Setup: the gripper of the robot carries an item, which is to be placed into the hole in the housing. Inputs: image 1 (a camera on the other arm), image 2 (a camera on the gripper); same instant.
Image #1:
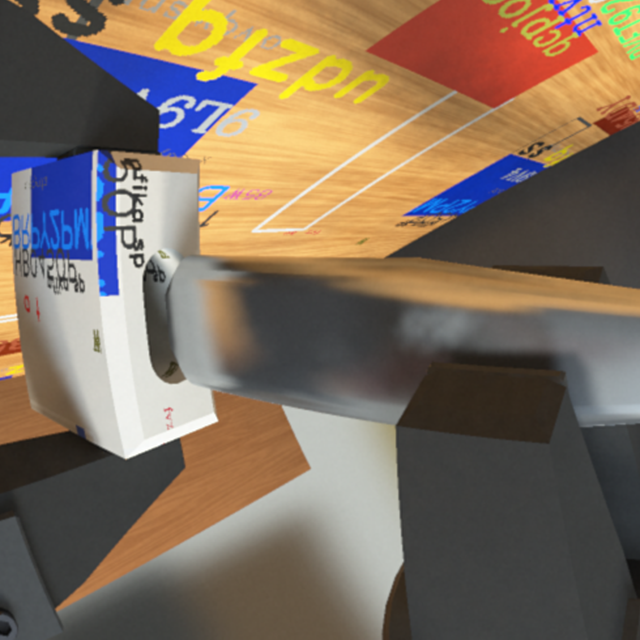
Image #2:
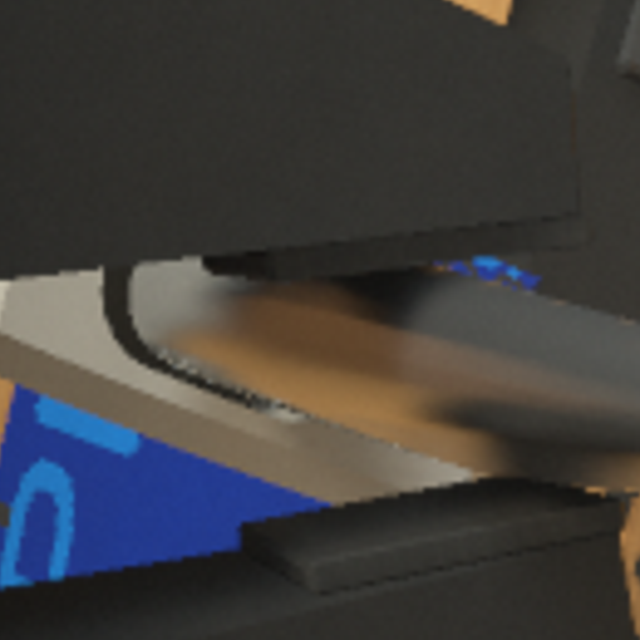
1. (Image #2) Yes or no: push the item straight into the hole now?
Yes. It's lined up and straight, so push it straight in.
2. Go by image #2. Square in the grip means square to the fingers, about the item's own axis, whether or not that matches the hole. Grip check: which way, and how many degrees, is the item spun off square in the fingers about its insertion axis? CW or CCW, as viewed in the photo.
CW 25°
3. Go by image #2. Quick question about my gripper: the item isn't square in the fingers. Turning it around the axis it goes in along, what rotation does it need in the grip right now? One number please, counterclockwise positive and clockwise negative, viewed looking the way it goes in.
25°
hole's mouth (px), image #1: [170, 317]
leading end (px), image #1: [180, 318]
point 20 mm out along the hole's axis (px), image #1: [273, 330]
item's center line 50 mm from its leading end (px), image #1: [554, 353]
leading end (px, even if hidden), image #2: [237, 322]
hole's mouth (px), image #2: [230, 320]
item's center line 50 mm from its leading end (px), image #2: [528, 383]
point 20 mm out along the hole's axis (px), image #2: [315, 338]
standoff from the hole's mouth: 2.2 mm
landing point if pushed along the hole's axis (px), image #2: [229, 320]
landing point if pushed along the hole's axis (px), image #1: [170, 317]
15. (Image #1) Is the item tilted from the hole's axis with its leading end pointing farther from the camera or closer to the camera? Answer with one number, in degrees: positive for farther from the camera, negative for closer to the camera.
0
